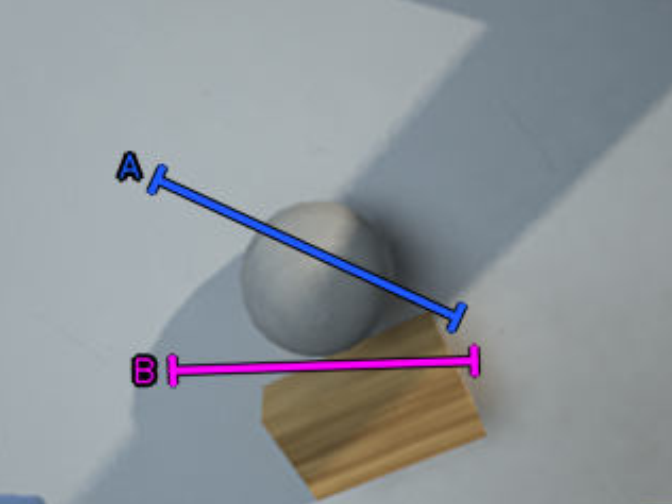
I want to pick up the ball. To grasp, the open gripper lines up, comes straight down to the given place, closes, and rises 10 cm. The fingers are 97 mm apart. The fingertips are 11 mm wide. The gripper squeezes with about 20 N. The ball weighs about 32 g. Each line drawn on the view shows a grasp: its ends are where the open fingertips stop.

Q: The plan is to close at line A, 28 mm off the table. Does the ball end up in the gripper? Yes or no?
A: Yes
